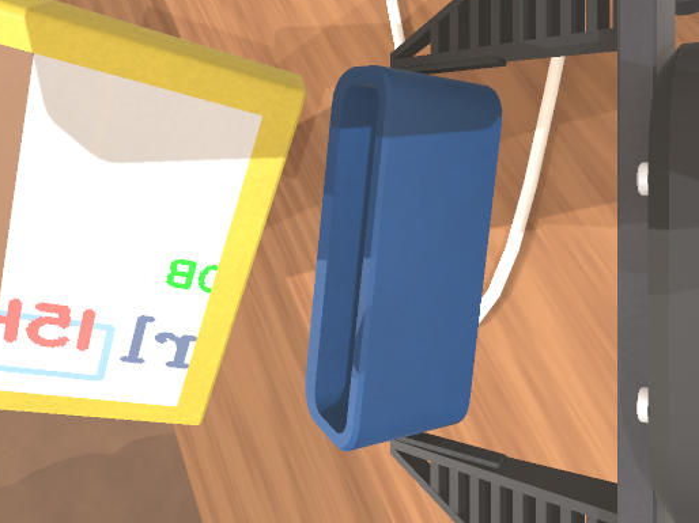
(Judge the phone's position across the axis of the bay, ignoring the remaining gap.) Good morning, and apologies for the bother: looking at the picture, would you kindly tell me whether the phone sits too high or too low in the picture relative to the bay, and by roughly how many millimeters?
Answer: Too low, by 0.7 mm

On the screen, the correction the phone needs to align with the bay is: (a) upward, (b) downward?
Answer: (a) upward

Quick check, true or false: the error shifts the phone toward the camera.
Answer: True

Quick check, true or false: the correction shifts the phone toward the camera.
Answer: False

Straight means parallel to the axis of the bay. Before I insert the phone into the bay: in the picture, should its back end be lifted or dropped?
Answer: Dropped

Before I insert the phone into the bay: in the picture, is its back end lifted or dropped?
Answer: Lifted

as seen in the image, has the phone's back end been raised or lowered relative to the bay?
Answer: it's been raised.

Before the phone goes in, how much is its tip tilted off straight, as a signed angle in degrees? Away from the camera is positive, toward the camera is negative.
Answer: -12°
